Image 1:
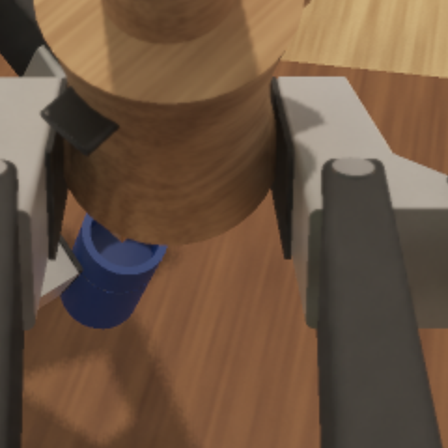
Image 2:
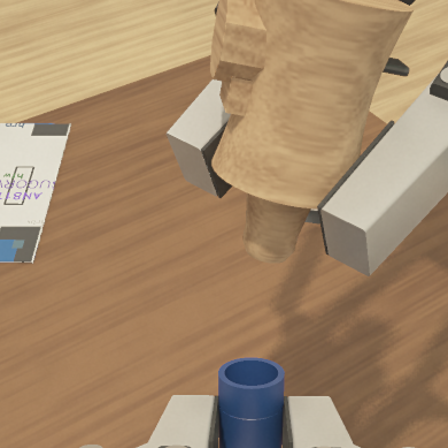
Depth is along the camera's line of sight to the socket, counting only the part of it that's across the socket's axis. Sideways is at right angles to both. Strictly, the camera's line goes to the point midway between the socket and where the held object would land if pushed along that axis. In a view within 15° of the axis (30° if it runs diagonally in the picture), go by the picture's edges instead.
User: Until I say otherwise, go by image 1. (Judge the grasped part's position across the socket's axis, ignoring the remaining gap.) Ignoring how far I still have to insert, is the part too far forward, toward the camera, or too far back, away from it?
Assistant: It's too far forward.

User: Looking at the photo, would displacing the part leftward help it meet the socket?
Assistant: Yes

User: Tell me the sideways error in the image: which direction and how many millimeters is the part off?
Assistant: Right, 4.0 mm

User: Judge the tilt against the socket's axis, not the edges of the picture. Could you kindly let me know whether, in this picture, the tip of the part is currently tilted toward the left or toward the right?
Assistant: The tip is tilted toward the right.

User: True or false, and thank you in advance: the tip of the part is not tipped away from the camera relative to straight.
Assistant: False
